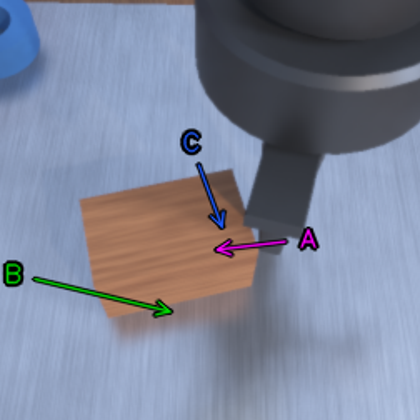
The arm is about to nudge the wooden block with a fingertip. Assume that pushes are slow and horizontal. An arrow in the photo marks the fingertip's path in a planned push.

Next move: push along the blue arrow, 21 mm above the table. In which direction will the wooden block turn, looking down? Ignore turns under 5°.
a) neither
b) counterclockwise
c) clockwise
c
